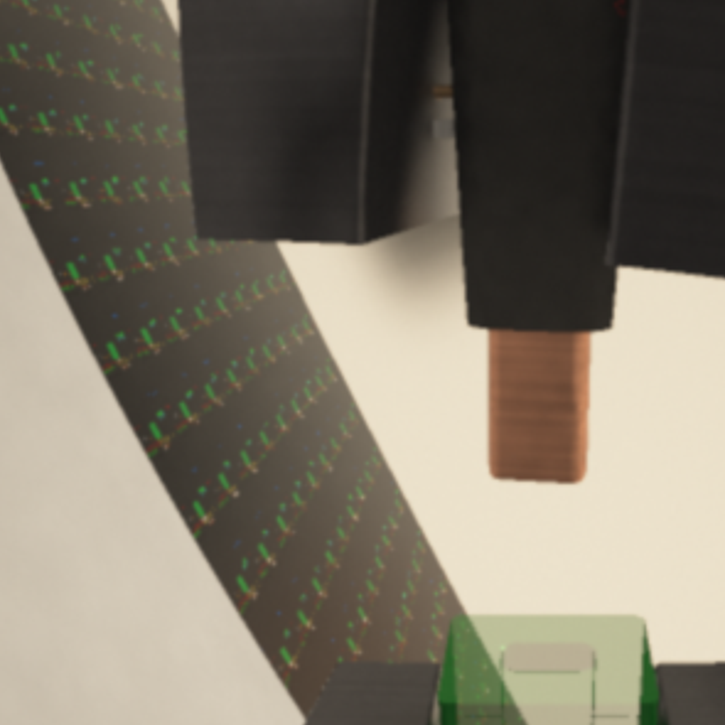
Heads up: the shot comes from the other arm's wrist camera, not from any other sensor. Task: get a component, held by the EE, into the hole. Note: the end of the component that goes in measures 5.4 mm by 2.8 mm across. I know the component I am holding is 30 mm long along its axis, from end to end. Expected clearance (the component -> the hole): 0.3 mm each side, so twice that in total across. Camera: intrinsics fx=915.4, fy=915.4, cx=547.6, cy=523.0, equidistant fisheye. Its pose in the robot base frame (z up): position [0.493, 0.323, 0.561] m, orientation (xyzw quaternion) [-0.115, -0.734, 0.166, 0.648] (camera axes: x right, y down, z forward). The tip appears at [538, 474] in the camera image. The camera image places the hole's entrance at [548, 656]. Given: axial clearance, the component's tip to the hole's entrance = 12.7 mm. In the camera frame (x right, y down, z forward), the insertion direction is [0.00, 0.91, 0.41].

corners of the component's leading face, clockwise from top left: [495, 463], [588, 469], [583, 485], [485, 479]
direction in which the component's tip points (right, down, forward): [-0.01, 0.92, 0.38]
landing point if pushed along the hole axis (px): [539, 666]
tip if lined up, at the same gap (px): [548, 467]
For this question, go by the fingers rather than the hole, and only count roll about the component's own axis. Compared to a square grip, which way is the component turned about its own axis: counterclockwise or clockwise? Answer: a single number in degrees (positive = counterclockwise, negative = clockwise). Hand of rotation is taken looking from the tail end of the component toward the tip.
0
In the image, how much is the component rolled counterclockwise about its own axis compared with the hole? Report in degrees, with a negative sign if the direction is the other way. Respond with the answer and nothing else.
-8
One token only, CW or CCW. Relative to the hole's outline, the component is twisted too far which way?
CW
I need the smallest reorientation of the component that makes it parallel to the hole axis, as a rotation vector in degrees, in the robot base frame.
[0, 1, 1]
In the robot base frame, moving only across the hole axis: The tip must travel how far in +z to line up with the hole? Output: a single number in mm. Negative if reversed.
1
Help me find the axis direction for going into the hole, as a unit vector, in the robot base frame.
[-0.45, 0.80, -0.40]
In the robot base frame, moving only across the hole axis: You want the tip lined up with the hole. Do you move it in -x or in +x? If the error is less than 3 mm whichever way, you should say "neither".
neither
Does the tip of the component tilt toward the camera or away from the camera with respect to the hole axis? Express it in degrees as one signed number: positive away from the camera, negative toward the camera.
-2
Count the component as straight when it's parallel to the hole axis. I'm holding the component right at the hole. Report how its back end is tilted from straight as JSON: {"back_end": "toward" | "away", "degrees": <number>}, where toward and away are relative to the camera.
{"back_end": "away", "degrees": 2}
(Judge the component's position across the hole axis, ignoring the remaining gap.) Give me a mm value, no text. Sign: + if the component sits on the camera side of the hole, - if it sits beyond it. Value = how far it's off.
1
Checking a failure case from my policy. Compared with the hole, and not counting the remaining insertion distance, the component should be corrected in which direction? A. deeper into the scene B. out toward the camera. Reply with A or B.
A
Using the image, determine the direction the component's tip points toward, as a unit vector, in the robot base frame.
[-0.42, 0.81, -0.42]
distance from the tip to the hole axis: 1 mm
